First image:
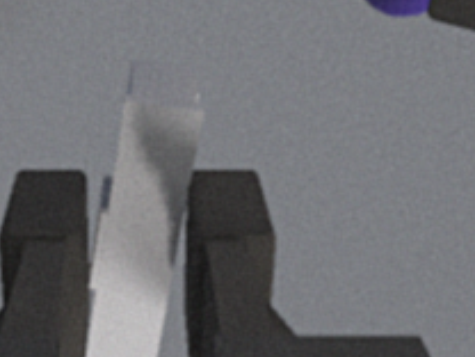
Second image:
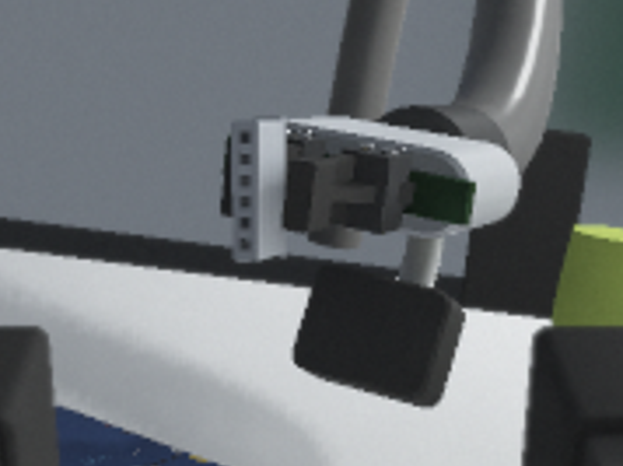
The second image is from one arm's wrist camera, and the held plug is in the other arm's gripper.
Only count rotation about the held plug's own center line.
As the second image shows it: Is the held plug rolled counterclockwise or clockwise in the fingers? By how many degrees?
counterclockwise, 8 degrees
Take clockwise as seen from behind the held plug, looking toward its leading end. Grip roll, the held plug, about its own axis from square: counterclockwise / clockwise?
clockwise
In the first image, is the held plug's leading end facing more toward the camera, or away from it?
away
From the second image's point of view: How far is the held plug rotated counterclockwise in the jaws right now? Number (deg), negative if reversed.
+8
